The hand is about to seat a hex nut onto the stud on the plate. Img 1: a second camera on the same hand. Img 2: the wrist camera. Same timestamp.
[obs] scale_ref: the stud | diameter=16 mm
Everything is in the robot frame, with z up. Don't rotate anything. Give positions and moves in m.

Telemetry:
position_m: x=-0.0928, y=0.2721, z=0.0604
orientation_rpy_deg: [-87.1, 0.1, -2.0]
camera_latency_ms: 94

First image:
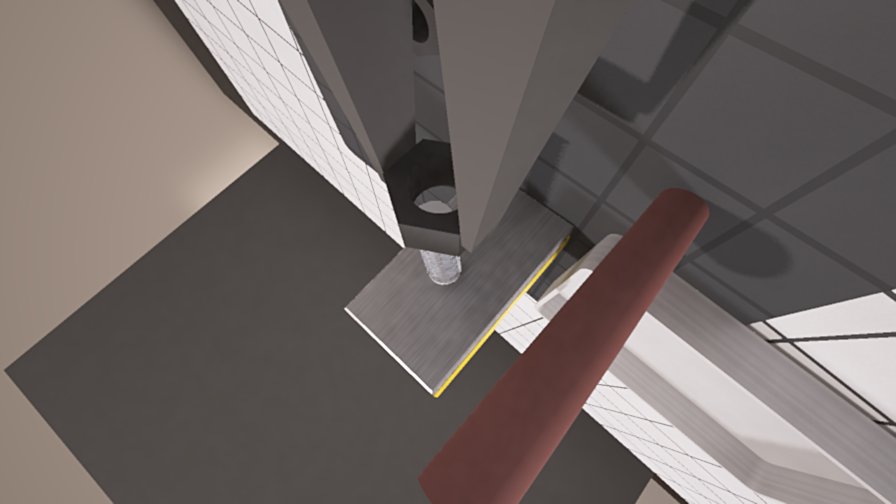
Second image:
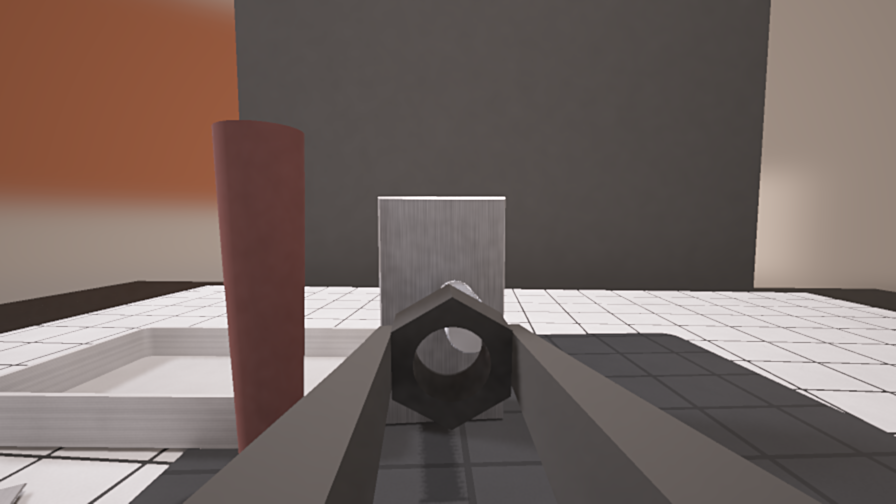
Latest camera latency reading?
94 ms
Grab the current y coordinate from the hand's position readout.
0.2721 m
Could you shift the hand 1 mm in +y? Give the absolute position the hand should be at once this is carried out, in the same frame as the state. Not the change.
x=-0.0928, y=0.2731, z=0.0604
